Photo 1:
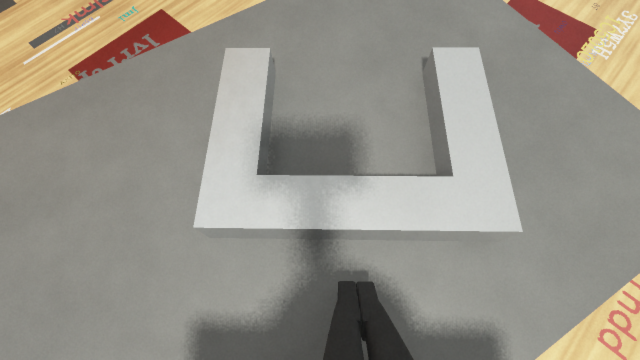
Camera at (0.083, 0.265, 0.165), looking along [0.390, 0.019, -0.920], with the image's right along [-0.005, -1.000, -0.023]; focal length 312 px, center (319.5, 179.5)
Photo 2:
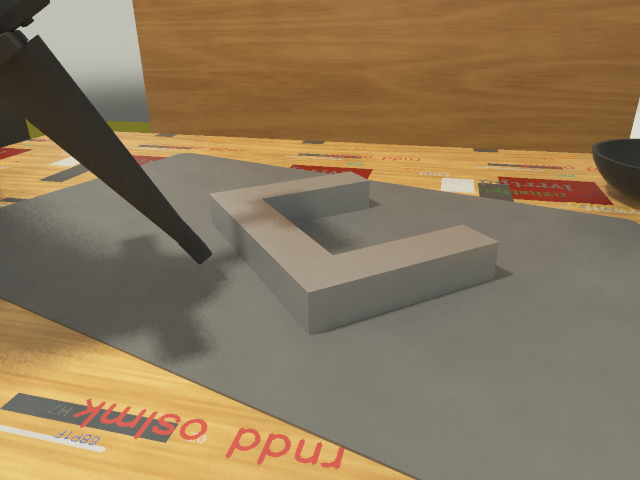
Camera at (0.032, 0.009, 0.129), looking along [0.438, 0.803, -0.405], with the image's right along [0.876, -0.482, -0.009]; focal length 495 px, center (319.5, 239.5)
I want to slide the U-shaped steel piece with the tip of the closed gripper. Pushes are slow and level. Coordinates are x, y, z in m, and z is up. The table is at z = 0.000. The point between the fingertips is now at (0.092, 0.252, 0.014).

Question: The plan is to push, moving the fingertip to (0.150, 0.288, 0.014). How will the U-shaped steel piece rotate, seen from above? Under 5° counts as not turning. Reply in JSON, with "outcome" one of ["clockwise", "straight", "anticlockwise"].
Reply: {"outcome": "clockwise"}

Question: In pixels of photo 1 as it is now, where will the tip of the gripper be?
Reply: (281, 174)

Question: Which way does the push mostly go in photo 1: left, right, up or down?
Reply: up
